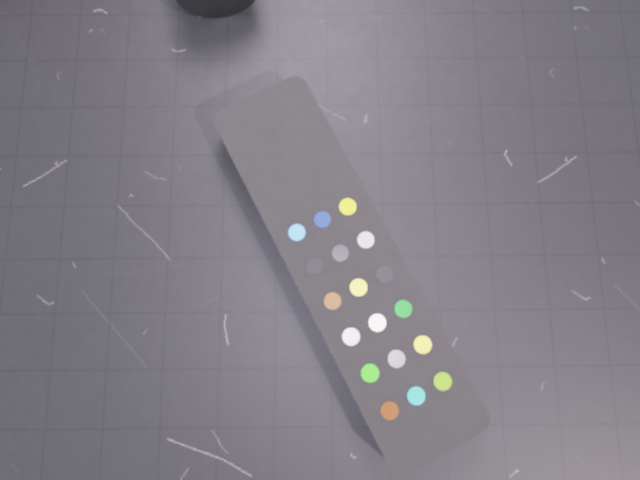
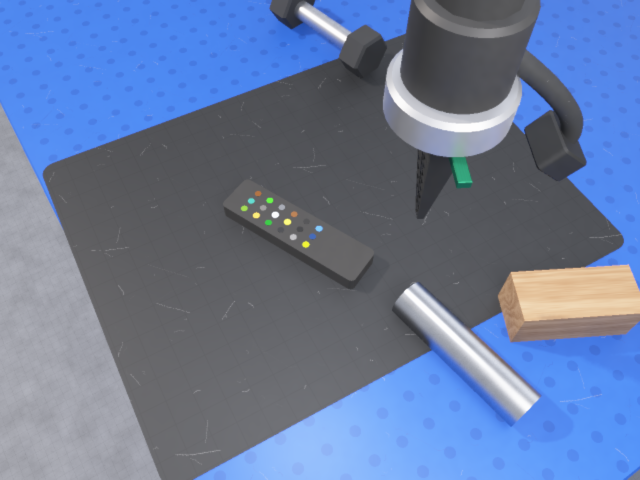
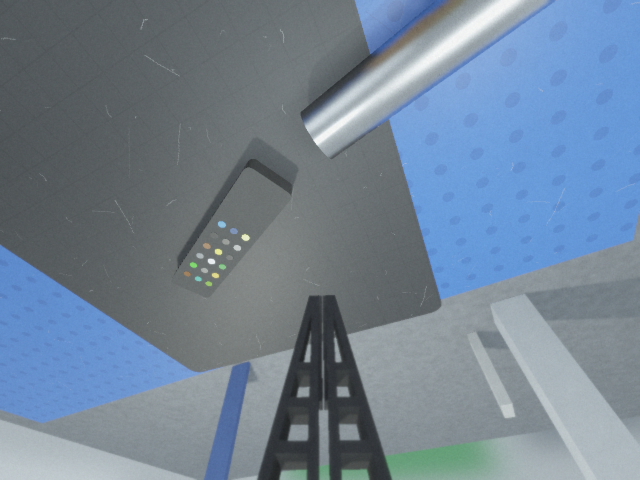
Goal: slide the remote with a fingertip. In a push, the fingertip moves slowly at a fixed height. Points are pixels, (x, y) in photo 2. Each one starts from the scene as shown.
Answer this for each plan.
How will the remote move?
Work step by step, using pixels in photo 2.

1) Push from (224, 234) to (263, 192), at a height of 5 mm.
Center of mass: (296, 232)
Looking along the push, its line passes 63 mm left of the center of mass.
Pushing on the left turns it clockwise.
Answer: It slides, and turns clockwise by about 25° (seen from above).

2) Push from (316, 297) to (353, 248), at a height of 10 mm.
Center of mass: (296, 232)
Looking along the push, its line passes 61 mm right of the center of mass.
Pushing on the right turns it counterclockwise.
Answer: It slides, and turns counterclockwise by about 25° (seen from above).
